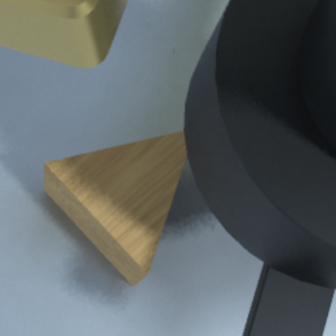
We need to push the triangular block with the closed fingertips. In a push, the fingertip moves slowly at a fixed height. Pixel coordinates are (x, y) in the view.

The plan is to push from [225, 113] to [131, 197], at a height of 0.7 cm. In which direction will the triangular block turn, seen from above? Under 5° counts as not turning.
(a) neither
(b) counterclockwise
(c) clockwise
a
